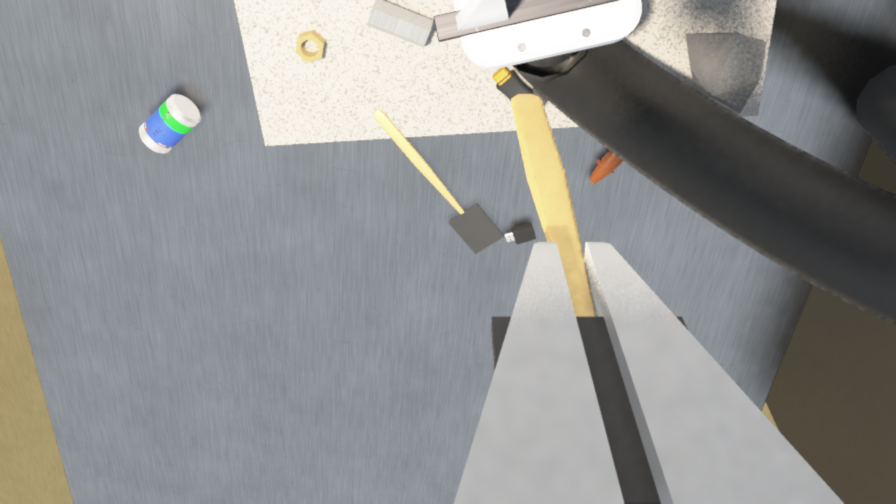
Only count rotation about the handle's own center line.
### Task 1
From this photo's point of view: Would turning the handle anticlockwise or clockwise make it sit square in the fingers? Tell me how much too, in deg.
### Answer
0.0 degrees
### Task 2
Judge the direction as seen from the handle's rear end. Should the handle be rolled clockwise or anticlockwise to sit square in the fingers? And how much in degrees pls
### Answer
0.0 degrees
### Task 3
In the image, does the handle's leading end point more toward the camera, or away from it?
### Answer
away
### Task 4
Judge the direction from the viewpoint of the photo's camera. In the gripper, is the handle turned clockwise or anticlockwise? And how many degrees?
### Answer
0.0 degrees
